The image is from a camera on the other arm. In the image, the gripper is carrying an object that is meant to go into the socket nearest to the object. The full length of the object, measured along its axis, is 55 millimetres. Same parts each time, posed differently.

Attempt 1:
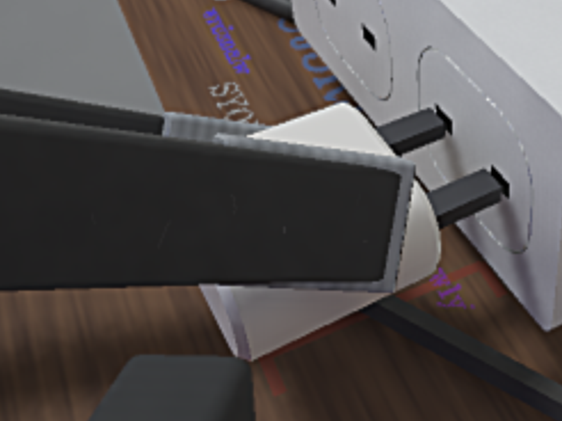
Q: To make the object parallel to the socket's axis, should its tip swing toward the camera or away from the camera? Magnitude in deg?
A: 0 degrees

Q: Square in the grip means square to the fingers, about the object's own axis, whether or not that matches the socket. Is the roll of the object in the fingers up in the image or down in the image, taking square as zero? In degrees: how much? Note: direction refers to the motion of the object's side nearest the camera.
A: Down, 31 degrees
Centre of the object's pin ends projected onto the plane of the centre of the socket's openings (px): [470, 149]
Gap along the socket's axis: 1.1 mm

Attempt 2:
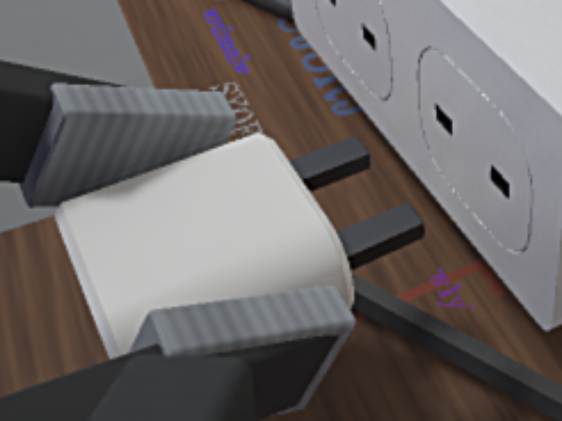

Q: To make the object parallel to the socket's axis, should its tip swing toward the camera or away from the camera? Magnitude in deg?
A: 0 degrees

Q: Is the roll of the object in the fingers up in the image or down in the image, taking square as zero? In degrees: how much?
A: Up, 7 degrees
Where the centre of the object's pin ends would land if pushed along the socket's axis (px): [471, 150]
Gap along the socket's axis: 18.5 mm

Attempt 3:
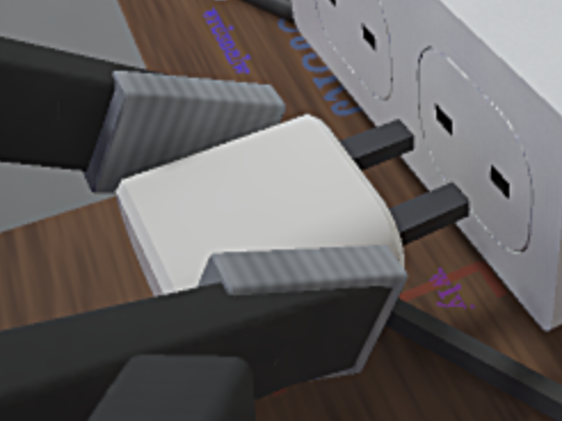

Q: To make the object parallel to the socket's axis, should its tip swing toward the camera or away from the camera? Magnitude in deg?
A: 0 degrees

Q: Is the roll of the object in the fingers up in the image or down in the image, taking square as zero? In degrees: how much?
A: 0 degrees
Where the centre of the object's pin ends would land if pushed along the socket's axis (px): [470, 149]
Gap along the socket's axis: 8.5 mm

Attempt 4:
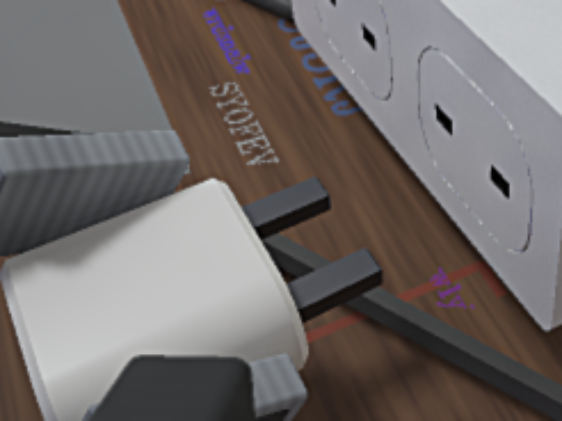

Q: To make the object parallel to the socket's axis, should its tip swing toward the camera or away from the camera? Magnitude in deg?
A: Away, 1 degree

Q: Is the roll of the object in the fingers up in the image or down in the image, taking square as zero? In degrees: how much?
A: Up, 13 degrees
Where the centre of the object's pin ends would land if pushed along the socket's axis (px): [478, 171]
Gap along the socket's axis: 28.7 mm

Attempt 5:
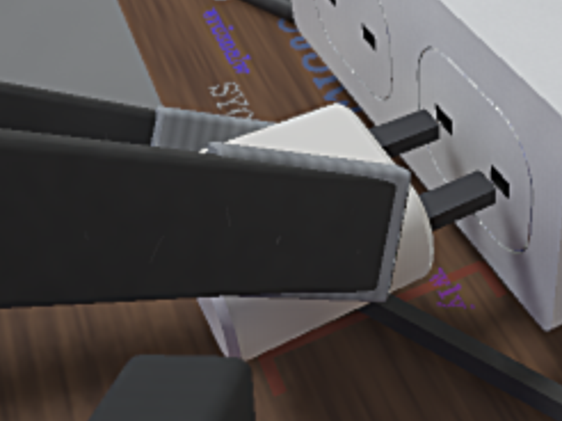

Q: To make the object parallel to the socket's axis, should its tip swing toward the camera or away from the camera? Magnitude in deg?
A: 0 degrees

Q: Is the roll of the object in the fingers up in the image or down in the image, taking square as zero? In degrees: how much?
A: Down, 29 degrees
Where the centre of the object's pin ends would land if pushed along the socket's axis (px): [470, 149]
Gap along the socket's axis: 2.5 mm

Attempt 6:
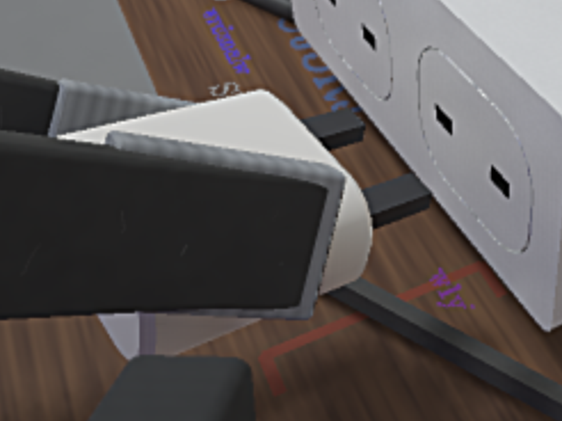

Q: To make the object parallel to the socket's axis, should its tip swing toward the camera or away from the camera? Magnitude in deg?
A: Toward, 14 degrees

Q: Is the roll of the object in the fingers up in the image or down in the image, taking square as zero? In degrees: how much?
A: Down, 27 degrees
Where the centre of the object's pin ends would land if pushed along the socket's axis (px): [470, 123]
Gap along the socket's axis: 18.1 mm

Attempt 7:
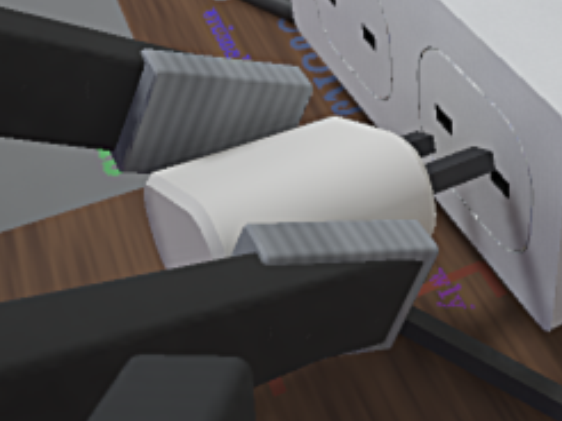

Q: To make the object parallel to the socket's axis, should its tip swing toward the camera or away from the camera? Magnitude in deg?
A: Toward, 6 degrees

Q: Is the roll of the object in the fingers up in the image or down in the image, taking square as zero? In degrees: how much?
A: Up, 27 degrees
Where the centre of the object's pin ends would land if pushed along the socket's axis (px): [470, 142]
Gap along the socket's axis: 3.5 mm

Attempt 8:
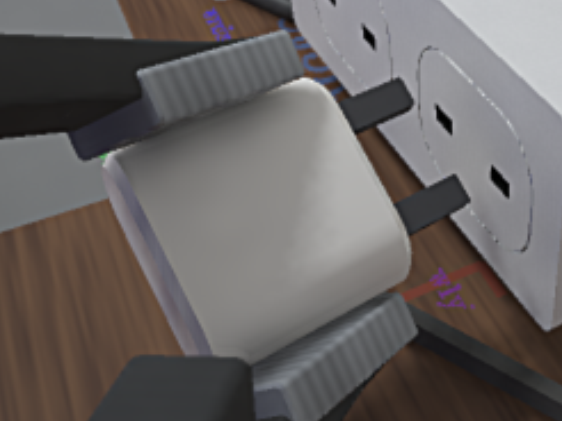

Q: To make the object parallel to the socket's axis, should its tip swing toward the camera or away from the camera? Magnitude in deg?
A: Toward, 3 degrees

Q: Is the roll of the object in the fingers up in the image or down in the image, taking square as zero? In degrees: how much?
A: Up, 16 degrees
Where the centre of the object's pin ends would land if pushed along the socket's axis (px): [471, 125]
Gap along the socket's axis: 8.7 mm
